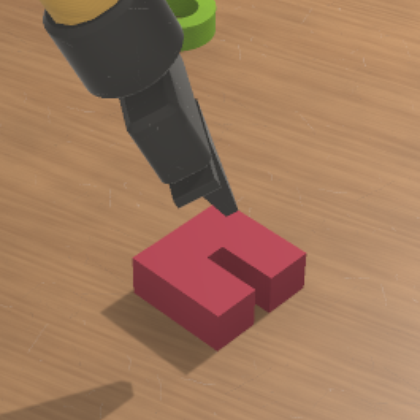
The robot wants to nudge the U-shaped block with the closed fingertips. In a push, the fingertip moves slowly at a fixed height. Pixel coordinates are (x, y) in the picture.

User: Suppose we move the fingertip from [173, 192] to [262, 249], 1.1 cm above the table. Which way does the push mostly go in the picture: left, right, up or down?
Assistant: right

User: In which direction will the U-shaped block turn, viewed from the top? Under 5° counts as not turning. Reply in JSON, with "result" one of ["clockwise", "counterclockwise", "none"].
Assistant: {"result": "clockwise"}
